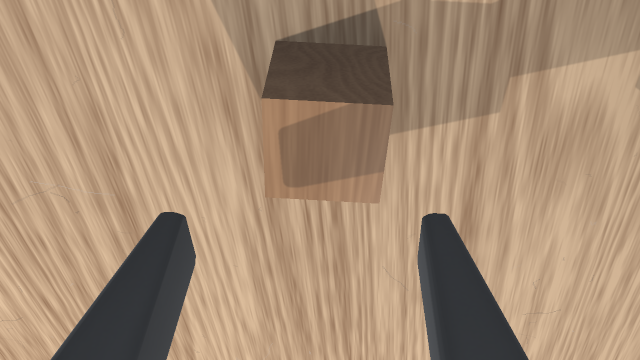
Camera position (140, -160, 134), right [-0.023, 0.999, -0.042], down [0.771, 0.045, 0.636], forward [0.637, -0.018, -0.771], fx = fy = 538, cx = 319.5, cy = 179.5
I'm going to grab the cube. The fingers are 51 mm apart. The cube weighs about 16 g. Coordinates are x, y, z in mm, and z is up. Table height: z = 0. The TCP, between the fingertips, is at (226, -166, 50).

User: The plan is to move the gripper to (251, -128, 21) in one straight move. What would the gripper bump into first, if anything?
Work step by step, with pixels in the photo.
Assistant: Path of the gripper's tip: (304, 237) to (439, 233)
Height above the table: 50 mm to 21 mm
Nothing is in the way.
Answer: Nothing
